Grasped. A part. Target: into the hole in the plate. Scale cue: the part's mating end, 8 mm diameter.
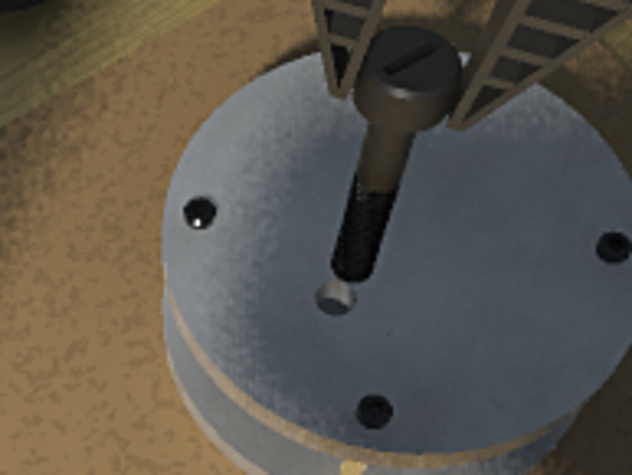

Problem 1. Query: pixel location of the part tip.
(351, 267)
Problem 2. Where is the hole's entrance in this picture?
(335, 298)
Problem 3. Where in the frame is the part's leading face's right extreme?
(372, 272)
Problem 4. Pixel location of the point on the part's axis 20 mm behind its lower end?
(372, 194)
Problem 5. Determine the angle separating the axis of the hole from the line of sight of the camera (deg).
32
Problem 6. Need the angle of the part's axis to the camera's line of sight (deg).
39
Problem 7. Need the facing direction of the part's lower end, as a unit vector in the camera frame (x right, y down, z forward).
[-0.01, 0.47, 0.88]
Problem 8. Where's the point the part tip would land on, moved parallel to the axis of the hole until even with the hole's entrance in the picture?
(335, 328)
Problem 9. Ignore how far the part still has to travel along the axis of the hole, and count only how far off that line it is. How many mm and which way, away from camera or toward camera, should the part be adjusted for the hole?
6.9 mm away from the camera.
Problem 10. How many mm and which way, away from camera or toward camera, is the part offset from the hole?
6.9 mm toward the camera.
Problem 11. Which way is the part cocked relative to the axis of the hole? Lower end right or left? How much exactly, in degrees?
1° left
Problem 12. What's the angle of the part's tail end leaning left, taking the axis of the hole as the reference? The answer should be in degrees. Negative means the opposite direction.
-1
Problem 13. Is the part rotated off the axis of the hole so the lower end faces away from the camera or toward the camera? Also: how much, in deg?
6° toward
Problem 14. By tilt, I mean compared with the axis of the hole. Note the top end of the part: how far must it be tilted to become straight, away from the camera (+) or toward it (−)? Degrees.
-6°
